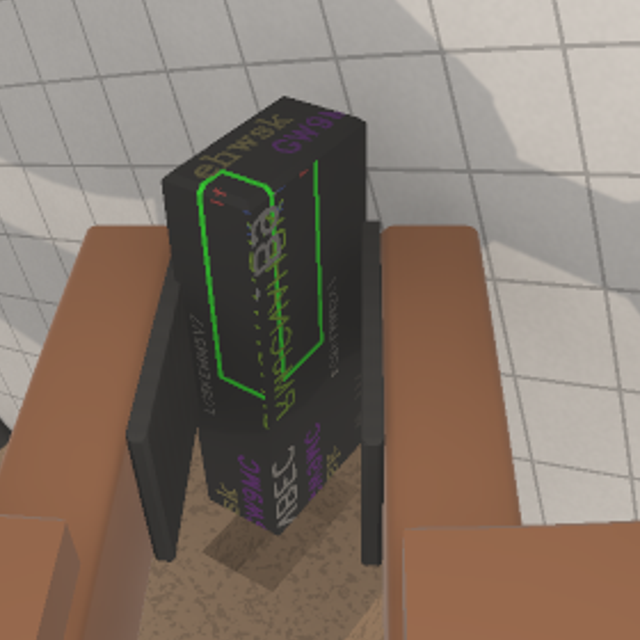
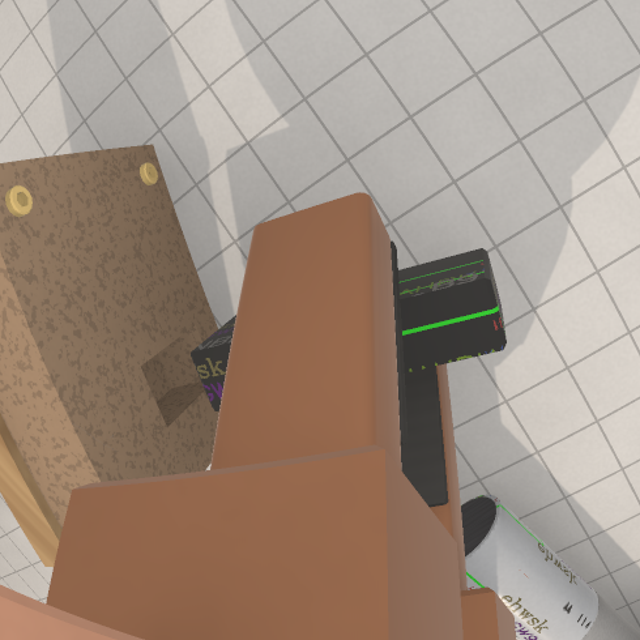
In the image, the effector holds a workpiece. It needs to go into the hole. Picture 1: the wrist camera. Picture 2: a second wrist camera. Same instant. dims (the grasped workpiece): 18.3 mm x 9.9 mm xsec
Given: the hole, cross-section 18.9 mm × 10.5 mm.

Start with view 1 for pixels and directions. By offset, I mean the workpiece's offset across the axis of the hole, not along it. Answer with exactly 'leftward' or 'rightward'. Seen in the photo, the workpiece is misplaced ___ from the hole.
rightward

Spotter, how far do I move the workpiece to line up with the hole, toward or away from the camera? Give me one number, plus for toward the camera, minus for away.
+2 mm

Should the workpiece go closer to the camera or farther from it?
Closer

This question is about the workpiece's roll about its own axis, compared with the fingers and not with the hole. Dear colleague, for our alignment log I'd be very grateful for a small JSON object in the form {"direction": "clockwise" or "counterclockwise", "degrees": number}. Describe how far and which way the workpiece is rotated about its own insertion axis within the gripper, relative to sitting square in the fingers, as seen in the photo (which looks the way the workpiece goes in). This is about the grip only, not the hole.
{"direction": "clockwise", "degrees": 32}

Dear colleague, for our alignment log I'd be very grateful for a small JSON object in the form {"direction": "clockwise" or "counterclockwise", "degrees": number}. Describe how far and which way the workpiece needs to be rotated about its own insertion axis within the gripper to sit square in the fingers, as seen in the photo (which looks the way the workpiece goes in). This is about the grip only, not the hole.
{"direction": "counterclockwise", "degrees": 32}

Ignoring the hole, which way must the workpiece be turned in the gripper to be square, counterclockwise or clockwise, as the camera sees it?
It must be turned counterclockwise in the gripper.
